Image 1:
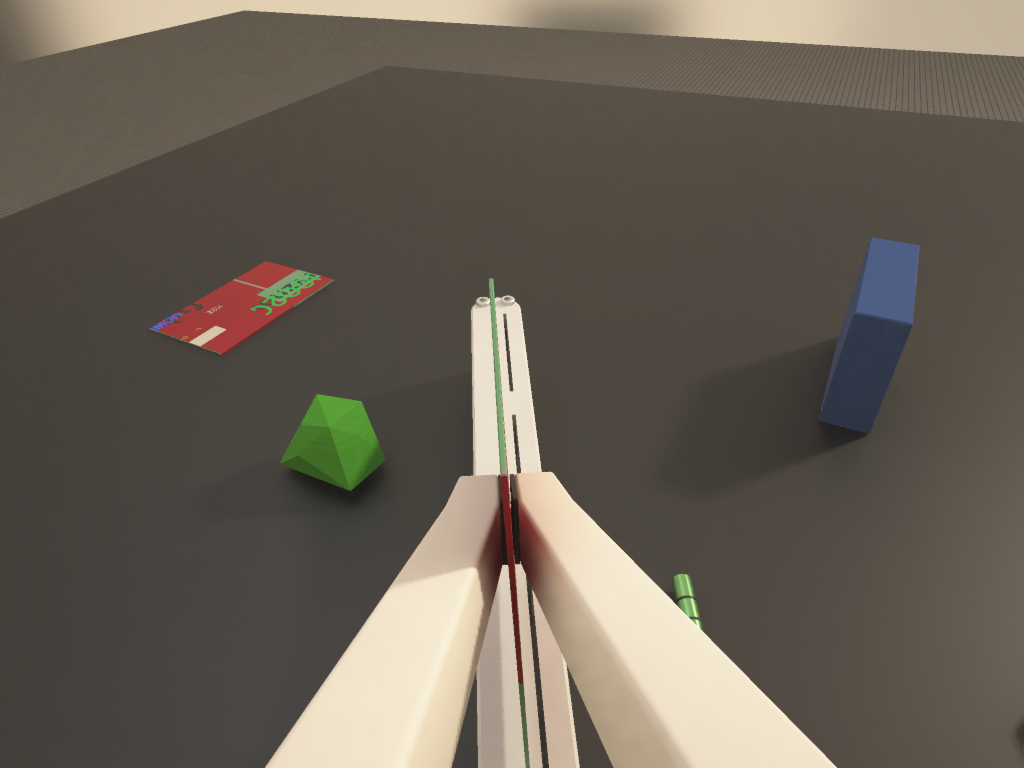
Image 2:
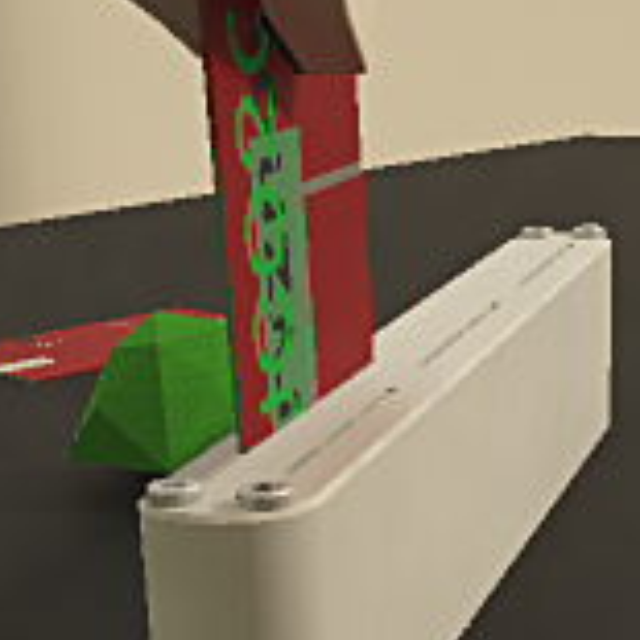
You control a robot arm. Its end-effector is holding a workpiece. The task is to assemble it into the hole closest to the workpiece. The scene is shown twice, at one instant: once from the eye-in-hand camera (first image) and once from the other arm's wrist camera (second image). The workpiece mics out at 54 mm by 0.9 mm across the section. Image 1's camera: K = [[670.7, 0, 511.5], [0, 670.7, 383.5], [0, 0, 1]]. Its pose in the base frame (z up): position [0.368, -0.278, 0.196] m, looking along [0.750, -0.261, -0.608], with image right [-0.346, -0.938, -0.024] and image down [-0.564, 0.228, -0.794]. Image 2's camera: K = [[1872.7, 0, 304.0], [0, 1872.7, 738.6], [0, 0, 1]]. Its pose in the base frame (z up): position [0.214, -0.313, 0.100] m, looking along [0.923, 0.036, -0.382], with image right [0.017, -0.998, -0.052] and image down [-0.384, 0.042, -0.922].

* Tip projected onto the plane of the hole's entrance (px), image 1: (519, 657)

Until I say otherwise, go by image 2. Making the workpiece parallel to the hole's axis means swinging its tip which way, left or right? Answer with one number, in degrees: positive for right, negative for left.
-1

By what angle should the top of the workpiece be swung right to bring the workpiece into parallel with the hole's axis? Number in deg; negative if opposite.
+1
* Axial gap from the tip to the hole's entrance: 3.0 mm
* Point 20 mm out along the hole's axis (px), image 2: (327, 273)

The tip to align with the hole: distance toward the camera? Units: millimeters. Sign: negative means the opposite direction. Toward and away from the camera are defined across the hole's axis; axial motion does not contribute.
+4.6
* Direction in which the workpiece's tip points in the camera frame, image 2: [0.08, 0.93, 0.37]
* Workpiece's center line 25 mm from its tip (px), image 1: (514, 586)
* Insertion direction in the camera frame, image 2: [0.05, 0.92, 0.38]

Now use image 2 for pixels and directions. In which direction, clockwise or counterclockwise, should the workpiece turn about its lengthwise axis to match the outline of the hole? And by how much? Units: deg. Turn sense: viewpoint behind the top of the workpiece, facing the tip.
0 deg

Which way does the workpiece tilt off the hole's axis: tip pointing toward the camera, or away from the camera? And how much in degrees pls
Toward, 1 deg
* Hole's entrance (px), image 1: (537, 670)
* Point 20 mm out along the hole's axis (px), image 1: (536, 621)
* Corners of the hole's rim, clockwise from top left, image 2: (261, 489), (385, 389), (395, 389), (272, 489)
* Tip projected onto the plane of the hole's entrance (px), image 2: (314, 427)
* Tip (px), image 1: (519, 650)
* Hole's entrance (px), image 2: (334, 434)
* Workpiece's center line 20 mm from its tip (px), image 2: (300, 244)
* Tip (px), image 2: (312, 404)
